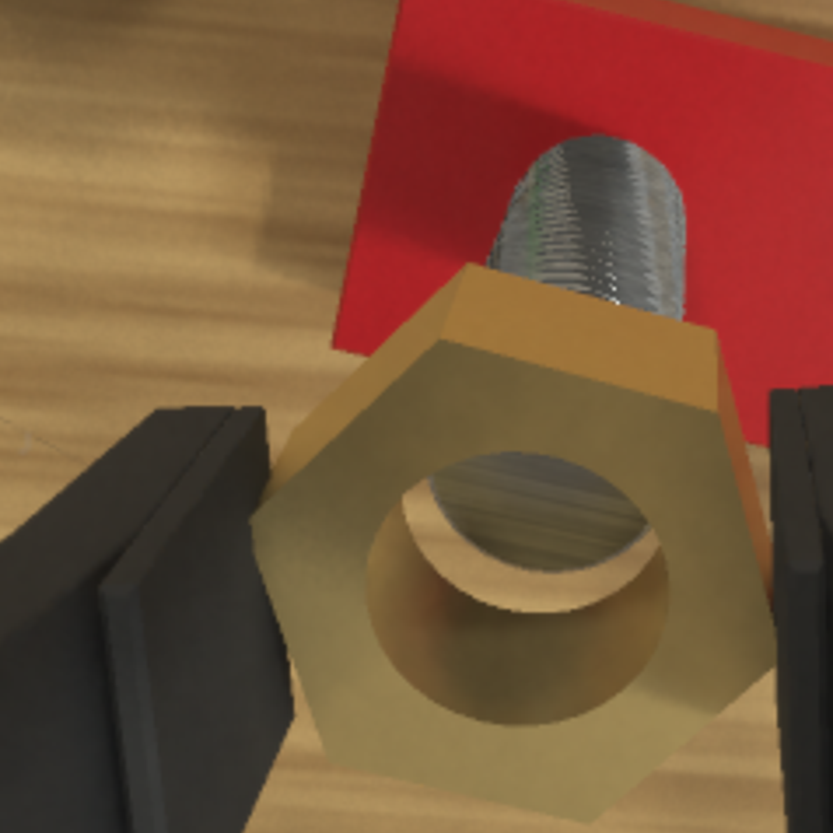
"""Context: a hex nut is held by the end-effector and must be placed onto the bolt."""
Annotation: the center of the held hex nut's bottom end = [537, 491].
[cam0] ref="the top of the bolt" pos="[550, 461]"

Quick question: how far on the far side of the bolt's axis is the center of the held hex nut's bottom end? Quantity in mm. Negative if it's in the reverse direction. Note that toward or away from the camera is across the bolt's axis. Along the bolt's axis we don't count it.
1.3

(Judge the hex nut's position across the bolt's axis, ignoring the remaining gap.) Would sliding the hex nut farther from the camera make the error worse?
Yes

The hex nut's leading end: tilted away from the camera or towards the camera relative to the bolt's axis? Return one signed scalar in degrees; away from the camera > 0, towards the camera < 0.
-1.2

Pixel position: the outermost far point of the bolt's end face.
[528, 567]

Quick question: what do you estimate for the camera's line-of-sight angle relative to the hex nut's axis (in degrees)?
23.8 degrees

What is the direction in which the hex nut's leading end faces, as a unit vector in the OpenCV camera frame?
[-0.04, -0.32, 0.95]

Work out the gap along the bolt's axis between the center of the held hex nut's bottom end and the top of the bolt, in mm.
3.2 mm

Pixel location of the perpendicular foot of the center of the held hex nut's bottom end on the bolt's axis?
[547, 476]

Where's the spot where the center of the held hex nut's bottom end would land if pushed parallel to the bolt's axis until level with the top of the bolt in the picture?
[540, 475]
